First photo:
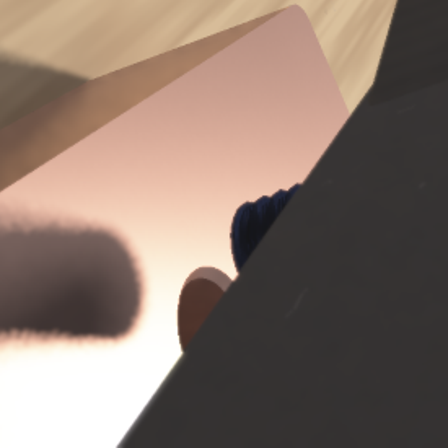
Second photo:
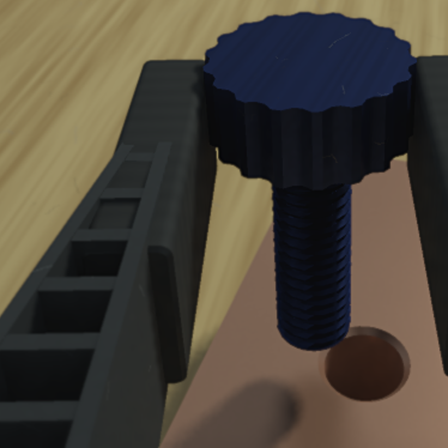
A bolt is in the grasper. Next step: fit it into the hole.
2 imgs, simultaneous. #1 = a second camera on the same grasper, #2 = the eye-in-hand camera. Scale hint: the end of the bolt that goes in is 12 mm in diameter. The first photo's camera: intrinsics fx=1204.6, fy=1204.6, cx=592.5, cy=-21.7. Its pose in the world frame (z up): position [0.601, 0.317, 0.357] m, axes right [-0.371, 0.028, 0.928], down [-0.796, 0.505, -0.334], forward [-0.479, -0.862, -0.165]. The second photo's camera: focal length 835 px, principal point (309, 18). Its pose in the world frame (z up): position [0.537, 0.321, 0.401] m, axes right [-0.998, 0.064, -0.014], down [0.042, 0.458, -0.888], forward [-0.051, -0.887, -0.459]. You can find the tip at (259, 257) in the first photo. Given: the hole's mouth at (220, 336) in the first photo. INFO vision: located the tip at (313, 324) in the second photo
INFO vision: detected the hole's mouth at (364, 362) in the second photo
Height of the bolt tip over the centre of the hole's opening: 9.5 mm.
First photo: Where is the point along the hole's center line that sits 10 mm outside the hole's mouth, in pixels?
(303, 309)
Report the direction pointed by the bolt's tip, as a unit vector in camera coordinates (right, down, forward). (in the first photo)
[-0.93, 0.35, 0.13]
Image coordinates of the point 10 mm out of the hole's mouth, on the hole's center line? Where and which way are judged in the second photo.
(365, 318)
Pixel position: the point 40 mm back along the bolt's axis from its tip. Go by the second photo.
(310, 111)
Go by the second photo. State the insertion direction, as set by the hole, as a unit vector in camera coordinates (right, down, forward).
[0.01, 0.89, 0.46]
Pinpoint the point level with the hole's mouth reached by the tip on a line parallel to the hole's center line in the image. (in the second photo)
(314, 365)
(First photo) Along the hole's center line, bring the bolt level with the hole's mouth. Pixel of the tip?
(178, 284)
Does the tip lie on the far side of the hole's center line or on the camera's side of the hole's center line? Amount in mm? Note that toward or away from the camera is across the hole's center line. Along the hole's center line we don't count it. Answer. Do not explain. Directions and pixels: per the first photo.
Camera's side, 5.1 mm
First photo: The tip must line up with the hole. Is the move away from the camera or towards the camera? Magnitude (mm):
Away, 5.1 mm
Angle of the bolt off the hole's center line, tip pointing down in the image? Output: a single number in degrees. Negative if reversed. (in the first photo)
1
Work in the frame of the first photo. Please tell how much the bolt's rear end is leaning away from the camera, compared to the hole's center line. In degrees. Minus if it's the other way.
2
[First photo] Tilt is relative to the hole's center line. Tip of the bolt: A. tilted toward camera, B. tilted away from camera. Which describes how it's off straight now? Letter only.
A
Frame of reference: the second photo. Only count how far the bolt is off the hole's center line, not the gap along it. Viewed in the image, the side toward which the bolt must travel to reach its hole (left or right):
Right
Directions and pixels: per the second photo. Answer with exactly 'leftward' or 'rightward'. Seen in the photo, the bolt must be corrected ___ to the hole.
rightward
